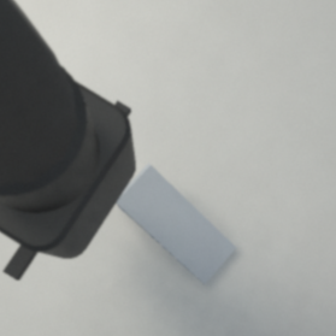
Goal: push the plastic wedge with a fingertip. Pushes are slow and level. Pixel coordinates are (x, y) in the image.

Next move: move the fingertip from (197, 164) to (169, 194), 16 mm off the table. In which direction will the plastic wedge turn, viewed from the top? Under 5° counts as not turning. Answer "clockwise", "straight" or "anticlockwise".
anticlockwise
